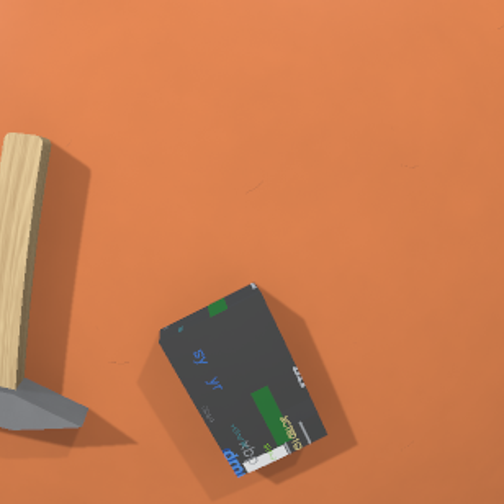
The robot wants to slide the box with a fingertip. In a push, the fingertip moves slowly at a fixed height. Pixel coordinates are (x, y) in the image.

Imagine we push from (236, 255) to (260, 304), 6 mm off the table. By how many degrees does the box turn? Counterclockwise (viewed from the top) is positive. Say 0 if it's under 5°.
-7
